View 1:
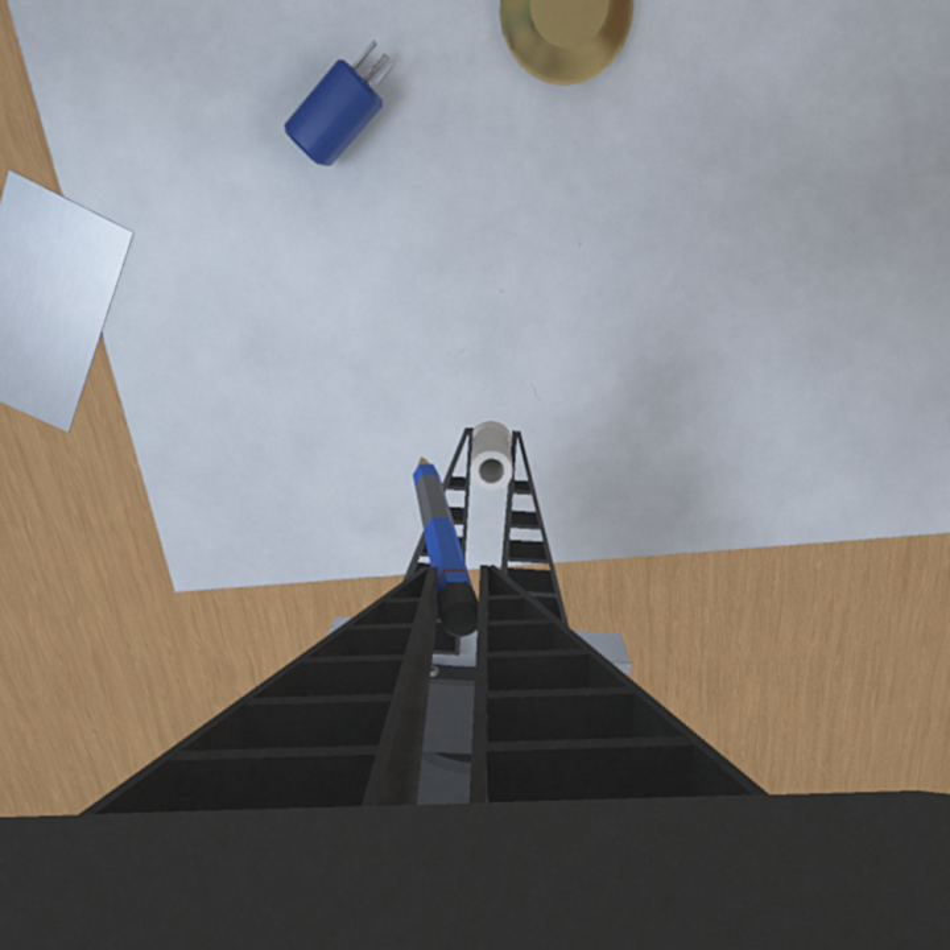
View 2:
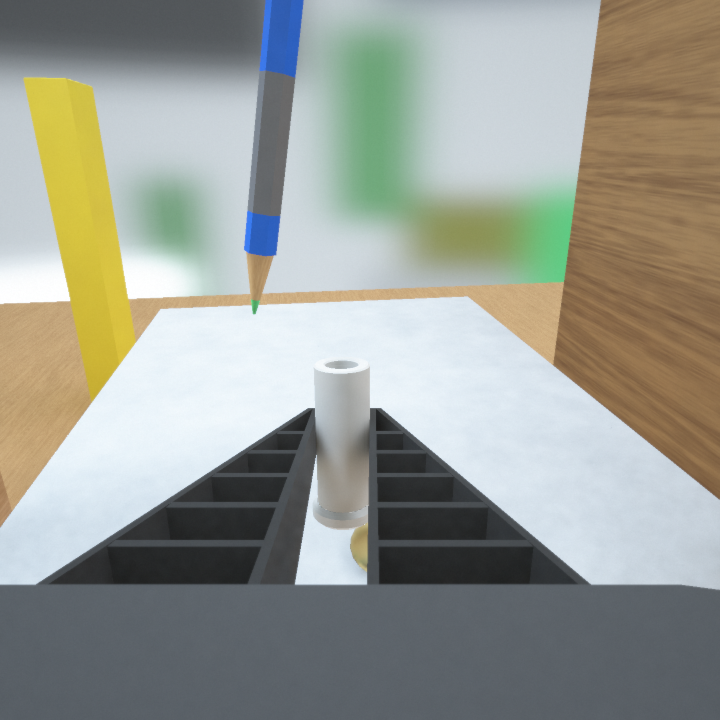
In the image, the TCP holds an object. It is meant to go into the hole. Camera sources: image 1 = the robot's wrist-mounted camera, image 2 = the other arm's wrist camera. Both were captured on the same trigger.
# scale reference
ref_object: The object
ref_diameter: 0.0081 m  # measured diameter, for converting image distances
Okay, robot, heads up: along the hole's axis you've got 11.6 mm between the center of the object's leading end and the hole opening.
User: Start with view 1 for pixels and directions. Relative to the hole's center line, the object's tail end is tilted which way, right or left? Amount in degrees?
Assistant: Right, 9°
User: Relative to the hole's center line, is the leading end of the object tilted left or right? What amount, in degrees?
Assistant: Left, 9°
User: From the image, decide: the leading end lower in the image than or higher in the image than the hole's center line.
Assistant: Higher
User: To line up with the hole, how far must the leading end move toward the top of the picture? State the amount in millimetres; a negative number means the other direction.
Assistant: -7.8
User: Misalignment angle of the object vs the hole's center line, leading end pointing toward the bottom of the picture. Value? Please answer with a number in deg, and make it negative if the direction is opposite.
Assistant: -5
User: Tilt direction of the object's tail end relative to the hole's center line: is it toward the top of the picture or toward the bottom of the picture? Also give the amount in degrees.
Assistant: Down, 5°
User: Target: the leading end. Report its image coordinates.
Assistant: (421, 457)
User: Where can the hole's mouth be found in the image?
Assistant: (491, 471)
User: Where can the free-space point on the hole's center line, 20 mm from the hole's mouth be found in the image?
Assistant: (491, 488)
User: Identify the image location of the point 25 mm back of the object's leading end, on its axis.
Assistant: (428, 485)
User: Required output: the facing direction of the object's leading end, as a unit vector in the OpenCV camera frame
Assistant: [-0.17, -0.36, 0.92]
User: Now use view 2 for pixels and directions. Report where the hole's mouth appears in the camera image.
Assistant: (341, 363)
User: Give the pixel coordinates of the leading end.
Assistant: (254, 314)
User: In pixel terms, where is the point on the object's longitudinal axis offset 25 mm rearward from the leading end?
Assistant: (263, 215)
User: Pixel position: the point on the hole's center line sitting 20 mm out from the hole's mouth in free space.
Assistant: (340, 285)
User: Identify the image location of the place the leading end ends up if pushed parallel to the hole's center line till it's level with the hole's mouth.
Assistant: (256, 357)
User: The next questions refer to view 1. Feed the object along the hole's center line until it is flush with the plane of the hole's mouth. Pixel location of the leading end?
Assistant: (424, 448)
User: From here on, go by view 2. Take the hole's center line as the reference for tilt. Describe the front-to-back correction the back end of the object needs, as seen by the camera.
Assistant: Leaning away from the camera
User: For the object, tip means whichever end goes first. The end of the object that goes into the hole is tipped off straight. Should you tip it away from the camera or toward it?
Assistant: toward
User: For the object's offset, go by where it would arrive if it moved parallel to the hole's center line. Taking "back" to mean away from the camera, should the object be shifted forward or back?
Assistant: forward
